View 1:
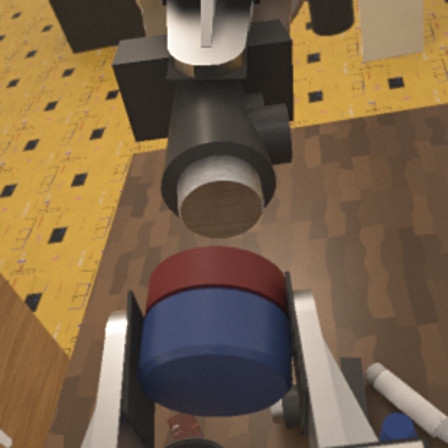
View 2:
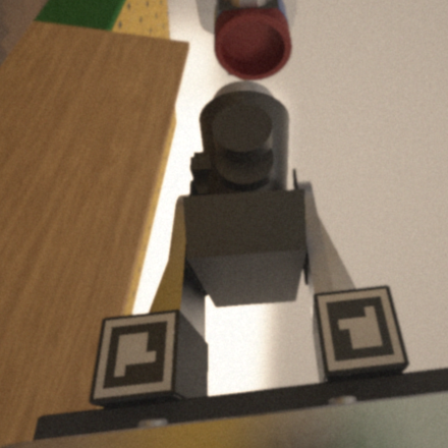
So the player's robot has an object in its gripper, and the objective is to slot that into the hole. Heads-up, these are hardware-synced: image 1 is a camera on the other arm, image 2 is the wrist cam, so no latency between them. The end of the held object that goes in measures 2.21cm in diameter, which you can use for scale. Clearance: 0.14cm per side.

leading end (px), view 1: (221, 211)
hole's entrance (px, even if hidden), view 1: (218, 289)
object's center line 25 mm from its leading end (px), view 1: (214, 147)
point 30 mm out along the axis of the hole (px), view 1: (222, 191)
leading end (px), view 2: (243, 102)
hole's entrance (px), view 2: (253, 50)
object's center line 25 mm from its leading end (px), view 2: (246, 162)
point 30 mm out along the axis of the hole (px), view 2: (257, 103)
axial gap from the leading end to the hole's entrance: 0.0281 m
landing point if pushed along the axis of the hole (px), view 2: (240, 52)
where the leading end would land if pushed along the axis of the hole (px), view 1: (218, 301)
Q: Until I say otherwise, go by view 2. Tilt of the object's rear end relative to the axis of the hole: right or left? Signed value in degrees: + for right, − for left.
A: -0.4
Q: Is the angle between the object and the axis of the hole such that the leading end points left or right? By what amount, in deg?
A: 0.4° right
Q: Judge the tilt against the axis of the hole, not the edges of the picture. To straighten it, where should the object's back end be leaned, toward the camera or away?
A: It should be leaned toward the camera.
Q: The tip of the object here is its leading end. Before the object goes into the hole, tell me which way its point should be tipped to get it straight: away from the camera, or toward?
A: Away
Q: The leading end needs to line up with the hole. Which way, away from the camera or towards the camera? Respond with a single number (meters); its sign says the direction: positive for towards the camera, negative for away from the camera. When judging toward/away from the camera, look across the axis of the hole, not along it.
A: 0.0007
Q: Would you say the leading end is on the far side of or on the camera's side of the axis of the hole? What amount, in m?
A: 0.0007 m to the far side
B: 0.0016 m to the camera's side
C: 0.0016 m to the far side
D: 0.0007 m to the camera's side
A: A
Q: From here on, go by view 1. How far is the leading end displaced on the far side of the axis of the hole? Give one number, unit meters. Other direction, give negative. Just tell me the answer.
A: 0.0050
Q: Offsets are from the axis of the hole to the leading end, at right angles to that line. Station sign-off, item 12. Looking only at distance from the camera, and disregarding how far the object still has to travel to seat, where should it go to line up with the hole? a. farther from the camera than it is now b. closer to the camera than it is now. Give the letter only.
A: b
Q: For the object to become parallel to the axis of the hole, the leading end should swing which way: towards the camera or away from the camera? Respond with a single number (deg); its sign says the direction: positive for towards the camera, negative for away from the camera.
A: -1.4
